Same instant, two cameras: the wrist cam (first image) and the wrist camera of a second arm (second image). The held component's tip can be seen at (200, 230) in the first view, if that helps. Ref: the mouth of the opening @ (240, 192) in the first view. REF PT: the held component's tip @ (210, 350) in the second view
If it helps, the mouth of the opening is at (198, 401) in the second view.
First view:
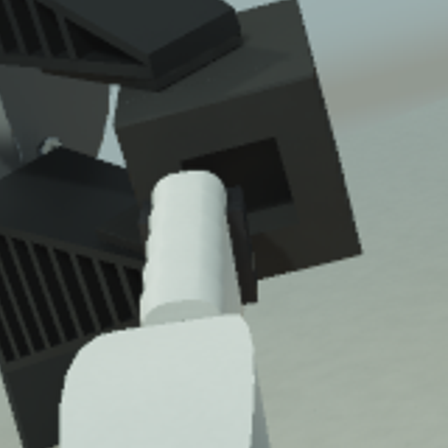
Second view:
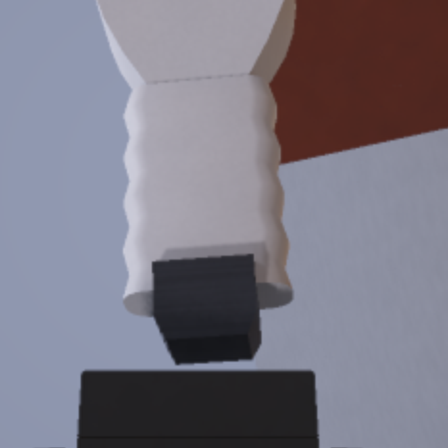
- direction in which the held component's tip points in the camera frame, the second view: [0.03, 0.87, -0.48]
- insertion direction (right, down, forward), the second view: [0.00, 0.87, -0.49]

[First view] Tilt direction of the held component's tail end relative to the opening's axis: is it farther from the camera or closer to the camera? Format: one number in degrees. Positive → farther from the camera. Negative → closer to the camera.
-2

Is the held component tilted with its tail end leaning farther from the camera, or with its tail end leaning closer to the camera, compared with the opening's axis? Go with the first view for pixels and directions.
closer
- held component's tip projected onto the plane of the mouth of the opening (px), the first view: (200, 213)
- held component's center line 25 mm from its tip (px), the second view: (203, 167)
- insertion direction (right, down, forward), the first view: [0.00, -0.34, 0.94]
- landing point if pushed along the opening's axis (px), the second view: (210, 388)

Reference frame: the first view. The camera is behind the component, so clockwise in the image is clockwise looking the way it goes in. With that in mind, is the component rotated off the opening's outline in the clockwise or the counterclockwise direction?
It's rotated off in the clockwise direction.

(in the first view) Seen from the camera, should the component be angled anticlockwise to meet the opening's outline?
Yes

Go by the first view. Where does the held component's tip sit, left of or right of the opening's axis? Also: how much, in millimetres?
5 mm left

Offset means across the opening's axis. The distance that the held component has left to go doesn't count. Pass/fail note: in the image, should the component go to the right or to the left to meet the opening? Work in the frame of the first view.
To the right
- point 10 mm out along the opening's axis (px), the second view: (198, 323)
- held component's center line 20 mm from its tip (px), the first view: (197, 308)

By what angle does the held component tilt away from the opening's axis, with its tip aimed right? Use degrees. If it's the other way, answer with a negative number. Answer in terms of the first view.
1

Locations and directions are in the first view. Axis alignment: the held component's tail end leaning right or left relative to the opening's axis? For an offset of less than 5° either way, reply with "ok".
ok
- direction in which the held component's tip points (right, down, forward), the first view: [0.02, -0.32, 0.95]
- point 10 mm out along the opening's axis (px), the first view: (242, 228)
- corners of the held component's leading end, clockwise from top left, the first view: (155, 200), (232, 189), (244, 259), (168, 270)

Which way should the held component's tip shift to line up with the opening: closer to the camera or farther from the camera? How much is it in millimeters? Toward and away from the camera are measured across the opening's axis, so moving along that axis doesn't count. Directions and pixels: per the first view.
3 mm closer

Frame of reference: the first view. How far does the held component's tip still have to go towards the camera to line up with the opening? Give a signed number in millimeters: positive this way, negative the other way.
3
